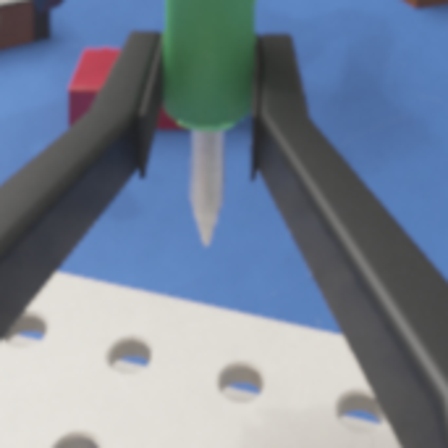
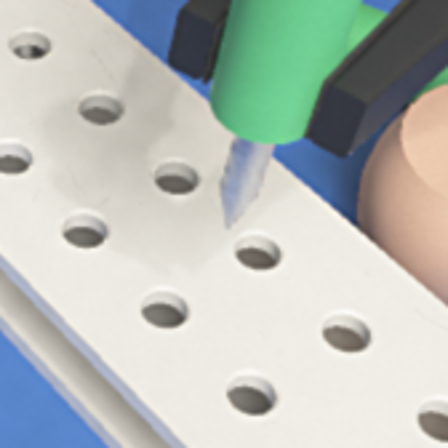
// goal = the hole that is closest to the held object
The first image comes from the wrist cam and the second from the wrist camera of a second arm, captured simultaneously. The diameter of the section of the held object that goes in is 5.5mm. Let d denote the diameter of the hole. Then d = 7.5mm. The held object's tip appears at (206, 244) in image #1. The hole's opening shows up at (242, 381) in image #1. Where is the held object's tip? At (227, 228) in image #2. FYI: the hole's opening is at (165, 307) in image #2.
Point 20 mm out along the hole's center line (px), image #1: (244, 270)
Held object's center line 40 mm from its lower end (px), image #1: (210, 6)
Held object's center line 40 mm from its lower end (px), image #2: (294, 5)
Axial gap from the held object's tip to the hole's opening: 24.3 mm
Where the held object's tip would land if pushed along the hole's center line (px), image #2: (197, 329)
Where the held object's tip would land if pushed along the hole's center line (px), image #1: (204, 378)
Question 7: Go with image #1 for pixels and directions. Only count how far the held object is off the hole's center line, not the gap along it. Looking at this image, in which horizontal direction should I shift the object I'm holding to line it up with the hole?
To the right.
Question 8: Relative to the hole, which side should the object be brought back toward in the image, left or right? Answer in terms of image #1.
Right
